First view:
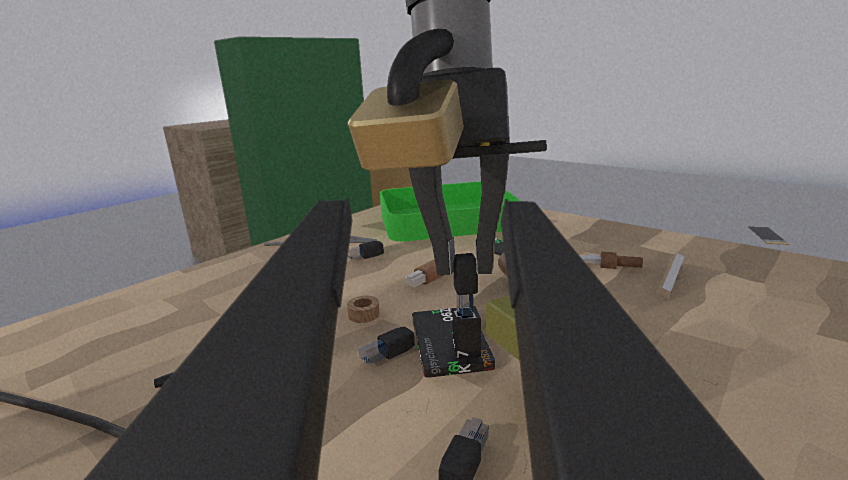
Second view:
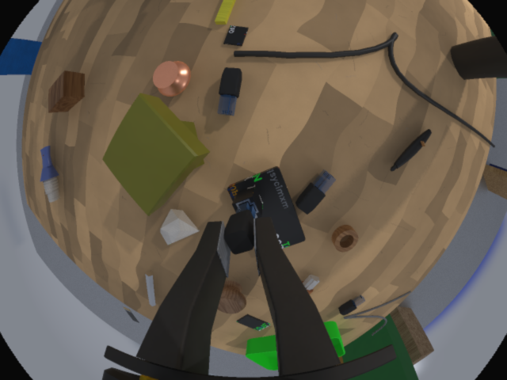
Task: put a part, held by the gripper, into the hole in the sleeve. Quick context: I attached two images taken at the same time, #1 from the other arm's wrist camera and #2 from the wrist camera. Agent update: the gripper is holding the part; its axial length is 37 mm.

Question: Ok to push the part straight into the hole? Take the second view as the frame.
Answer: Yes. It's lined up and straight, so push it straight in.
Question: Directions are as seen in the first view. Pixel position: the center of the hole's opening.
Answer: (466, 312)
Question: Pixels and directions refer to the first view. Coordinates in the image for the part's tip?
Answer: (466, 311)
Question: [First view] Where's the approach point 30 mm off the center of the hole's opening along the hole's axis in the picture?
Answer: (465, 268)
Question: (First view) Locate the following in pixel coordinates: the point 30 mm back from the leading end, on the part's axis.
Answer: (465, 267)
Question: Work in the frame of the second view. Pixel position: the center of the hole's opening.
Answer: (246, 210)
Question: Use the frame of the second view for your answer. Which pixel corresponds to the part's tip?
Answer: (246, 211)
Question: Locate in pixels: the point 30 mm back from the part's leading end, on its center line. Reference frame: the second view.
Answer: (240, 235)
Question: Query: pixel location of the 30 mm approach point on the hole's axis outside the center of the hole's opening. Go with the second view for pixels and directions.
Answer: (240, 234)
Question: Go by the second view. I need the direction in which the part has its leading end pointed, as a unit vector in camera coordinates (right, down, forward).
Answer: [0.07, -0.32, 0.94]
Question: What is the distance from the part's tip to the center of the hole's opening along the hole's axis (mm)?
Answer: 1 mm
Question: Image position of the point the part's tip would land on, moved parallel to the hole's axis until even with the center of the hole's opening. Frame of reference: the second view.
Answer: (246, 210)
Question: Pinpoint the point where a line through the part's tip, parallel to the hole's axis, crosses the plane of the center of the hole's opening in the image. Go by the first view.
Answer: (466, 312)
